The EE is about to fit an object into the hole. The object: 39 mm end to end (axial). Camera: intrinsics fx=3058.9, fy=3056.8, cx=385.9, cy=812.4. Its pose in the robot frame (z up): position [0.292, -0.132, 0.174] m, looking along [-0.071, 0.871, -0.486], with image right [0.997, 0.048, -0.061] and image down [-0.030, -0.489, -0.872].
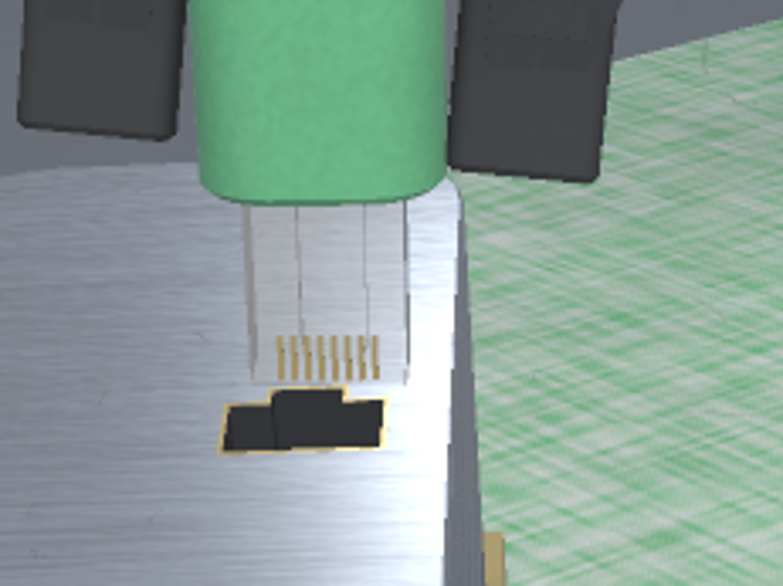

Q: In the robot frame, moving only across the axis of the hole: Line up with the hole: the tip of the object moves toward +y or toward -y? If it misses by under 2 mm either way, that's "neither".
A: +y
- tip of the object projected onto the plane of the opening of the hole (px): (339, 458)
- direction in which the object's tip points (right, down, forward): [0.03, 0.87, 0.50]
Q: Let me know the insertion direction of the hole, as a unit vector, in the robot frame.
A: [0.00, 0.13, -0.99]
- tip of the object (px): (331, 370)
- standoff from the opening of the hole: 7.7 mm
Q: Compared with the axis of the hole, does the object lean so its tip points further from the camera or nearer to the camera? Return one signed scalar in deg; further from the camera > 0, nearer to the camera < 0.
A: -6.9
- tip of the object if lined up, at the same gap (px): (295, 338)
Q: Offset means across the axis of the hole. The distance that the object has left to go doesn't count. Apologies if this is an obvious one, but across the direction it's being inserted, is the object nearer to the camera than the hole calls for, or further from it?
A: nearer
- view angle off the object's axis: 68.5 degrees
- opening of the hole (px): (303, 426)
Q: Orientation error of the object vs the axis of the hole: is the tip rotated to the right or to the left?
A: left
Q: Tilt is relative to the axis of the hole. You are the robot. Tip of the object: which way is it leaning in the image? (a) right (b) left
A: b
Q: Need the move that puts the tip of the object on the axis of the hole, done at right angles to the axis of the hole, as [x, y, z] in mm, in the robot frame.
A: [-3.1, 5.2, 0.7]
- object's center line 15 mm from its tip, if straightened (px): (315, 185)
